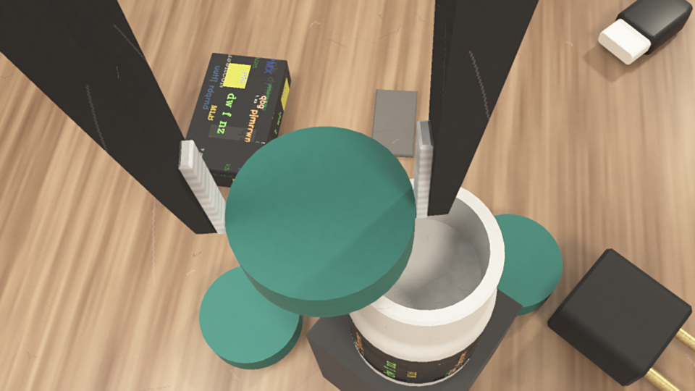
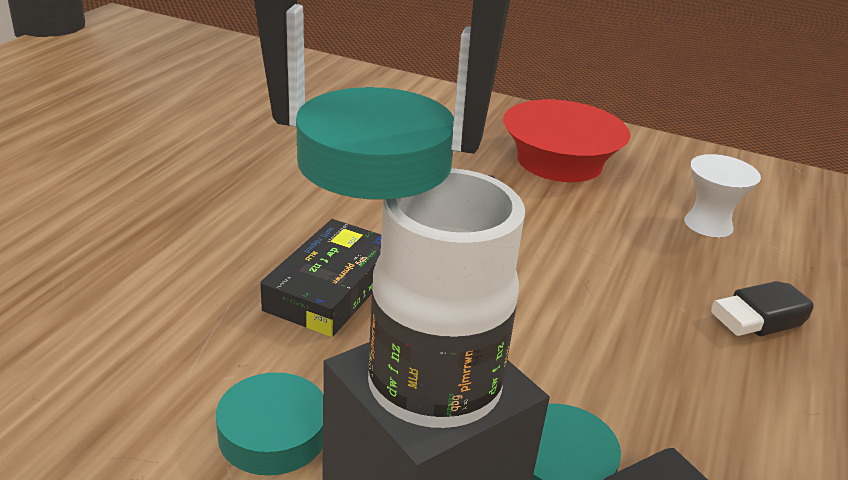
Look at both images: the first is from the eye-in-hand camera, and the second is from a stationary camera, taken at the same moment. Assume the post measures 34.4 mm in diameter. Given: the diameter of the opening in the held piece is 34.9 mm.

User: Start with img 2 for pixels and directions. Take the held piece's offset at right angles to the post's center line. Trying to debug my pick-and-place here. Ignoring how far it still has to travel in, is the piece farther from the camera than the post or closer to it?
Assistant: Farther
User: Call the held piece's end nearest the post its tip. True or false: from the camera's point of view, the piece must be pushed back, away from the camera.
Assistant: False
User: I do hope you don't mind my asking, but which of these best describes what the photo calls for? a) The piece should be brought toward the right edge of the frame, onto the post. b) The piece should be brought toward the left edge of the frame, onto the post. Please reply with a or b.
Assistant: a
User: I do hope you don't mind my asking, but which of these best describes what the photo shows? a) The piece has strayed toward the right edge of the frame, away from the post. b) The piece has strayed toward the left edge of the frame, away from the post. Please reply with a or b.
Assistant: b
